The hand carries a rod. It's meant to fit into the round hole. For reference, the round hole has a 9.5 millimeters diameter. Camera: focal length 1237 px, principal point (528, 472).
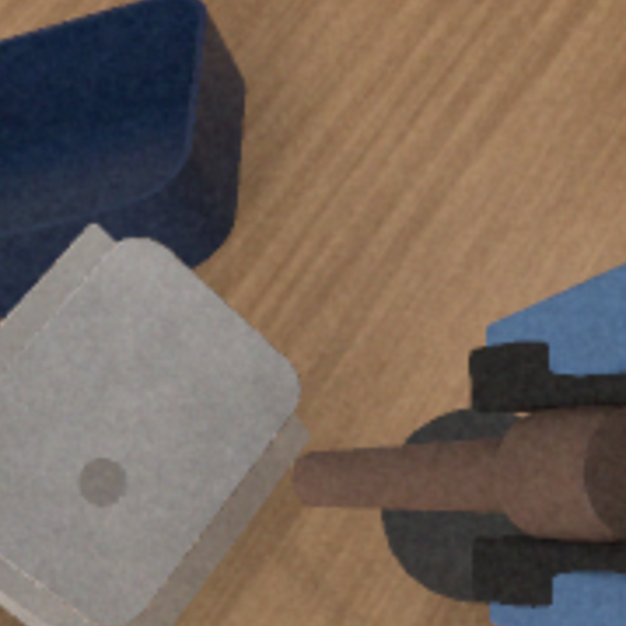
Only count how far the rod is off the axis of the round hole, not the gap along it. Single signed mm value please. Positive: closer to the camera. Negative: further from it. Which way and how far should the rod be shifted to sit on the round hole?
3
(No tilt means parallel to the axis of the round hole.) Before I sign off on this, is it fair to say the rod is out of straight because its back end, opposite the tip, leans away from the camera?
No
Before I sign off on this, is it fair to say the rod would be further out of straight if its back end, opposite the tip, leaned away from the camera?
No
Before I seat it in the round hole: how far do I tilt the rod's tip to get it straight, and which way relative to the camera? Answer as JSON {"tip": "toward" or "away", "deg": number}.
{"tip": "toward", "deg": 3.6}
